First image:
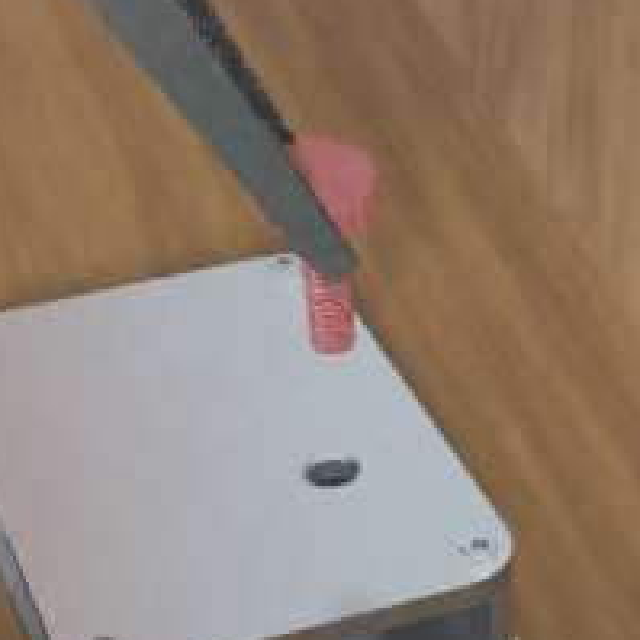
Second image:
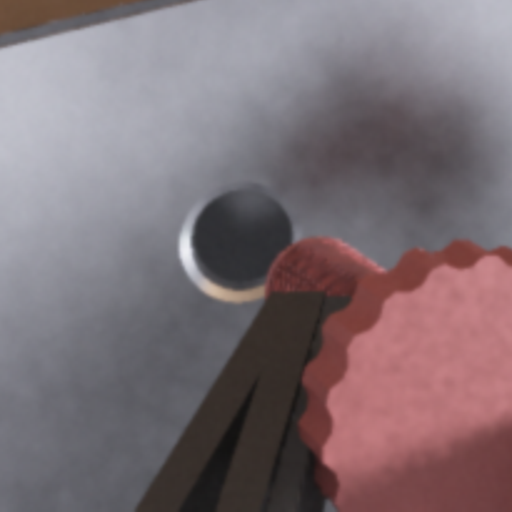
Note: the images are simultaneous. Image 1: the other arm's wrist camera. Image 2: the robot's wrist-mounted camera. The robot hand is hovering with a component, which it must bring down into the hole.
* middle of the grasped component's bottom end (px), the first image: (333, 340)
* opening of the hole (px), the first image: (331, 470)
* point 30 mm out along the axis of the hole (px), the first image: (311, 277)
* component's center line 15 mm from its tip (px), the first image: (324, 256)
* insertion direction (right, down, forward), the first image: [0.00, 0.77, 0.64]
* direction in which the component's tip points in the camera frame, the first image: [-0.04, 0.57, 0.82]
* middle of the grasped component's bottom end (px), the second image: (313, 285)
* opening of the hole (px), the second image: (241, 241)
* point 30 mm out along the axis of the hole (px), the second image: (217, 349)
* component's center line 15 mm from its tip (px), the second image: (392, 347)
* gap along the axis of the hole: 23.3 mm
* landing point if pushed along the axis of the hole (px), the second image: (315, 213)
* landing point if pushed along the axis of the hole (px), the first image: (347, 489)
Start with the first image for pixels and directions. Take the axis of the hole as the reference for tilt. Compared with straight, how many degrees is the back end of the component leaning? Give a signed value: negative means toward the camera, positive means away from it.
-16°
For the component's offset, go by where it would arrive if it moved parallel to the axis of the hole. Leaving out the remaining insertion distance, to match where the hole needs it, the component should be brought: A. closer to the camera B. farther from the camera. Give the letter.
B
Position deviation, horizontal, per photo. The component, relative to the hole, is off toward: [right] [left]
Right
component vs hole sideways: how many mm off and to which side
1.9 mm, right
